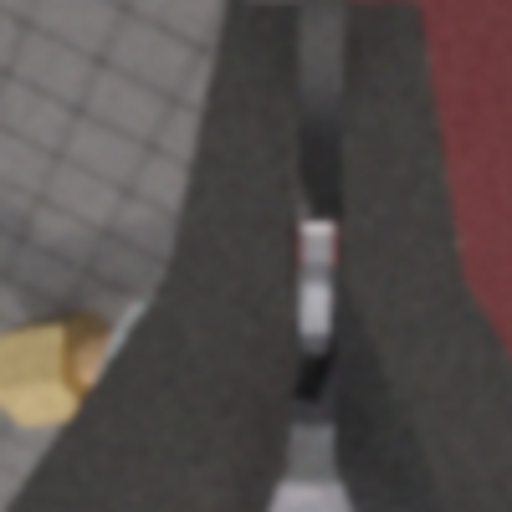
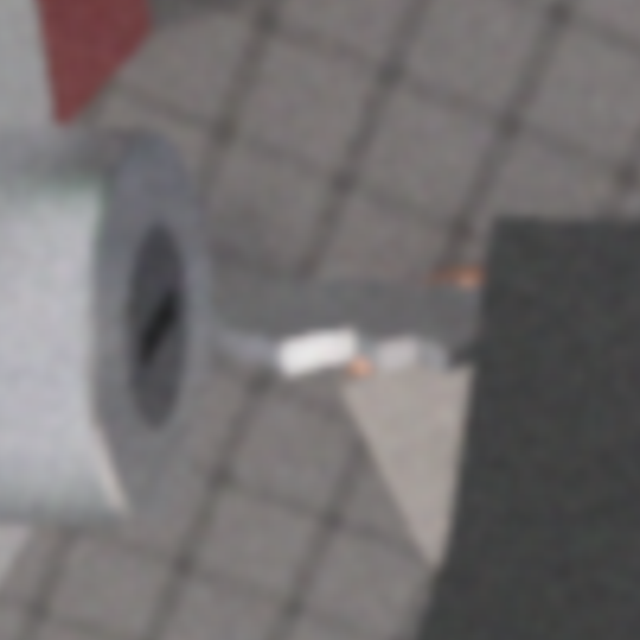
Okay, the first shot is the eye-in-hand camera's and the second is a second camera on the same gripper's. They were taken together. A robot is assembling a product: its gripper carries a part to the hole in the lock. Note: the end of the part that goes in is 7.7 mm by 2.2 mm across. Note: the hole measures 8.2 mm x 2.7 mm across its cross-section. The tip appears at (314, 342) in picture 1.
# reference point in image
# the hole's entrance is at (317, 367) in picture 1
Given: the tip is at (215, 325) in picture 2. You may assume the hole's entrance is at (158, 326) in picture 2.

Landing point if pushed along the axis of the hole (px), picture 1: (316, 367)
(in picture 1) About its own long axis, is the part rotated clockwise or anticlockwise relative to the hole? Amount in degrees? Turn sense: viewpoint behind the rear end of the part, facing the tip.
Anticlockwise, 15 degrees
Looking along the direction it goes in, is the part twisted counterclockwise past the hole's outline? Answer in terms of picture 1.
Yes.
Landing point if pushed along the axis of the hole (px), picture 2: (158, 325)
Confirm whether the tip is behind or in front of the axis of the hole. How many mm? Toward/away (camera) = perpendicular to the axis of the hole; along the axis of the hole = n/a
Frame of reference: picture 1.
0.0 mm
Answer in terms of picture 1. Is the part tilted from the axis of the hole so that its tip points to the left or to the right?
Left
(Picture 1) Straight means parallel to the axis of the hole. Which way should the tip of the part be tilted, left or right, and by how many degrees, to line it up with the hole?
Right, 3 degrees
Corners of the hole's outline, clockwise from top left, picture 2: (172, 281), (177, 317), (142, 373), (137, 335)
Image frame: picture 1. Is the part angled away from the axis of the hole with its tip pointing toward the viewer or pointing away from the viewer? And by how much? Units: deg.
Toward, 1 degree
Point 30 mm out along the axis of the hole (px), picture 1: (302, 143)
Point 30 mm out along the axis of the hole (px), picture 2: (616, 327)
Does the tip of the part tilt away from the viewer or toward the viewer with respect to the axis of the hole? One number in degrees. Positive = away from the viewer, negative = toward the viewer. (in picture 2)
-3
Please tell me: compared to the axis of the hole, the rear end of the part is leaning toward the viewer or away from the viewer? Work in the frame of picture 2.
Away
